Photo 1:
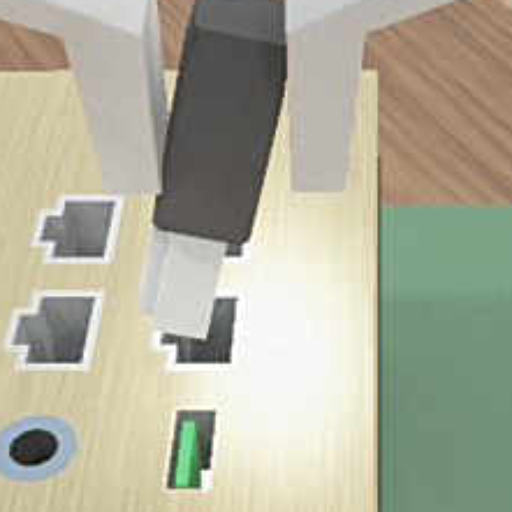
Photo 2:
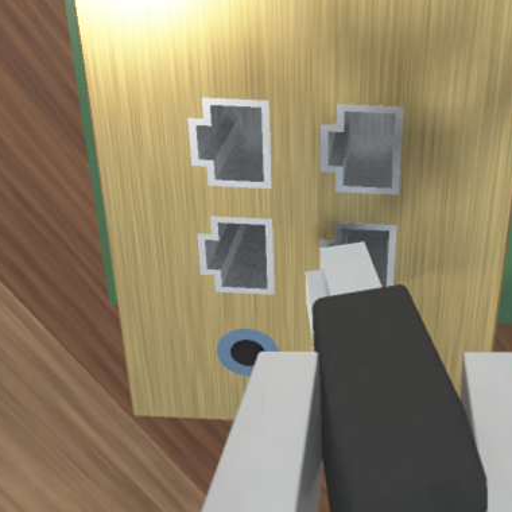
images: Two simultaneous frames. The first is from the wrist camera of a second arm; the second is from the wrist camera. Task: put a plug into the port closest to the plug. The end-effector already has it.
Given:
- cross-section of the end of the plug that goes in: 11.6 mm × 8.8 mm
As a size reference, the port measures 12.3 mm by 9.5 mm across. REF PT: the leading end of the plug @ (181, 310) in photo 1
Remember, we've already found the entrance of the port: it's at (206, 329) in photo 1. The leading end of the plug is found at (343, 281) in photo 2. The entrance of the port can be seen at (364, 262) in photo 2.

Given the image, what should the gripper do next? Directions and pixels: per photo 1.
Tilt the plug's rear end 16° to the left and 10° nearer to the camera, pivoting on its tip. Roll it 3° clockwise, as seen from its rear end. Move the plug 3.0 mm to the right. Then guide it straight in.
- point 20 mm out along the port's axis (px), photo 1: (193, 211)
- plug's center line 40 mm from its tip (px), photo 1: (243, 15)
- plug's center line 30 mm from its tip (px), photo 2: (391, 454)
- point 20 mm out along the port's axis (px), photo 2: (354, 382)
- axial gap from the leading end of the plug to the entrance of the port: 3.8 mm
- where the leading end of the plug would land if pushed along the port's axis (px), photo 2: (345, 262)
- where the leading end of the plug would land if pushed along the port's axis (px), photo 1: (183, 331)

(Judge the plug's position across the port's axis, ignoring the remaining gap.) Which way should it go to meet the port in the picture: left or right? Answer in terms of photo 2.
Right

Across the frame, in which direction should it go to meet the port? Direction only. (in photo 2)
right
